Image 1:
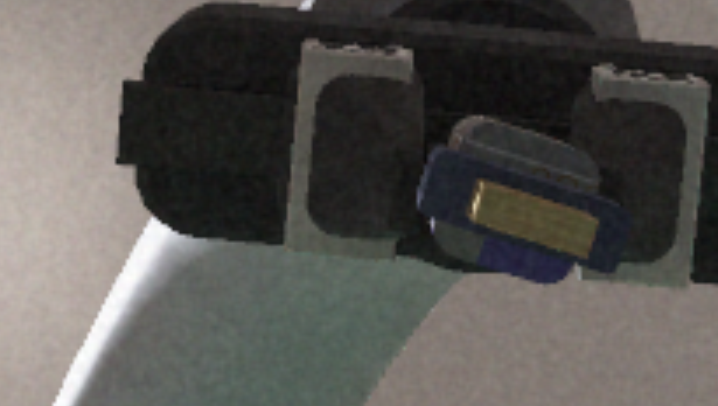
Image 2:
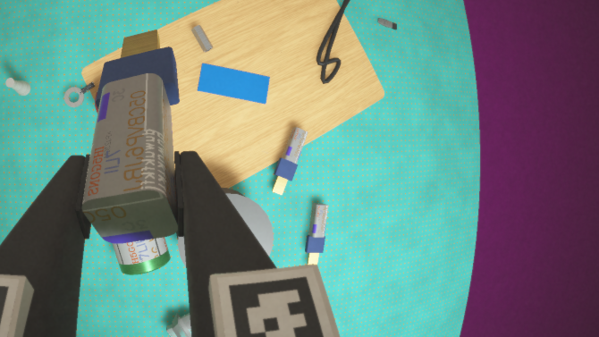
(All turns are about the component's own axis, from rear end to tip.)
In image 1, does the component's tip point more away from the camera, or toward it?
Toward
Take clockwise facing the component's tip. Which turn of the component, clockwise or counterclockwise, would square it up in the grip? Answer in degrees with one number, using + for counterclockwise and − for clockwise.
12.6
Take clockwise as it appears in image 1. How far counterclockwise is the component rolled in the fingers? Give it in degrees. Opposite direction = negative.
-12.6
